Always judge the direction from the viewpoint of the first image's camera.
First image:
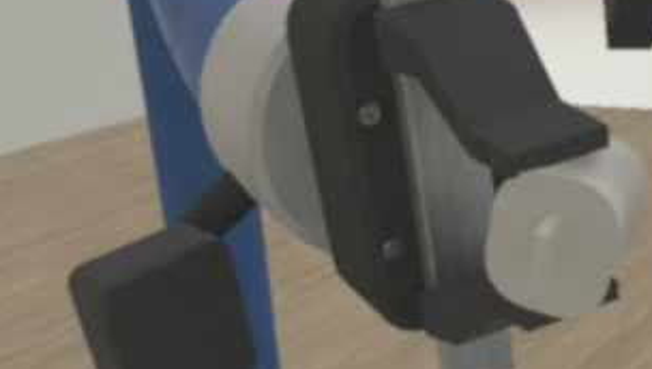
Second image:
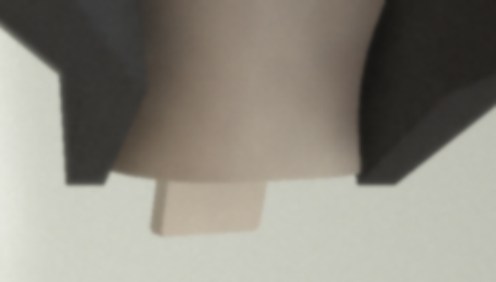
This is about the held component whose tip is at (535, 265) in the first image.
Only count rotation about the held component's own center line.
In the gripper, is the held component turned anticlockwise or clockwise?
Clockwise
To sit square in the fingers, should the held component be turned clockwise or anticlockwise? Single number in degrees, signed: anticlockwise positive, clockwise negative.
+16
